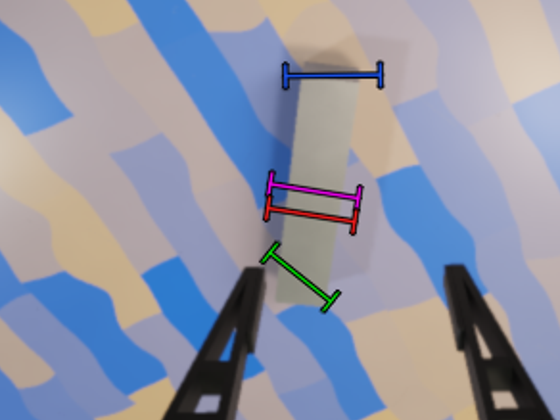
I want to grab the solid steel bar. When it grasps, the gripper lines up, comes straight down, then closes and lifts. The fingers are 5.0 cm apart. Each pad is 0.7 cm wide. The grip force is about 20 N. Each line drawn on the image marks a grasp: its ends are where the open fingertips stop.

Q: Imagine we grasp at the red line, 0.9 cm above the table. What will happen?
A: It's held firmly, and lifts cleanly.
